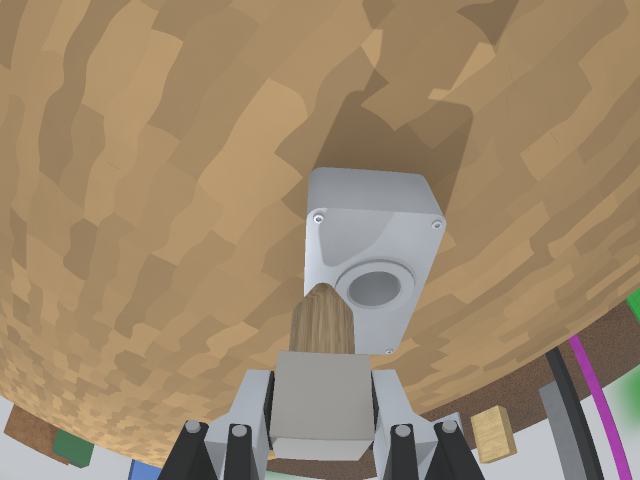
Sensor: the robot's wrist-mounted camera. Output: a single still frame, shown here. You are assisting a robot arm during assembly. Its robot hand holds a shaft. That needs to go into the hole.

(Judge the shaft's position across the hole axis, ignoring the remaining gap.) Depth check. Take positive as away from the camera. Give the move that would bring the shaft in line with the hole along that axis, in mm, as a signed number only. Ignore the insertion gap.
+14.3
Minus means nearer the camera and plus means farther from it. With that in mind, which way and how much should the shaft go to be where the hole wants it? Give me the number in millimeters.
+14.3 mm
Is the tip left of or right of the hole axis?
left
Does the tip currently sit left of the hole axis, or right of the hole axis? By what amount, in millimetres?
left, 27.4 mm
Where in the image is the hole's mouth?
[375, 291]
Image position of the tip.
[323, 289]
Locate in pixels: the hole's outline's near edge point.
[375, 273]
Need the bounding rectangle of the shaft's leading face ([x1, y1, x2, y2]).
[313, 282, 332, 295]
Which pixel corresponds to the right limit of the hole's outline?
[401, 289]
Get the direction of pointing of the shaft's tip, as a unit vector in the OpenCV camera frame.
[0.02, -0.65, 0.76]
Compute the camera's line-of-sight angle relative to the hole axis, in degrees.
50°
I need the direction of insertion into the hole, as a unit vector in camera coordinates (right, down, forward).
[0.00, -0.65, 0.76]
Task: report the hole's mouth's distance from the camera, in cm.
18.6 cm
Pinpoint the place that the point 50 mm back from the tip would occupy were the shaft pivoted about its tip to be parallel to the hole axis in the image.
[323, 378]
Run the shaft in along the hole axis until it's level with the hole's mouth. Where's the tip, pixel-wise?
[323, 278]
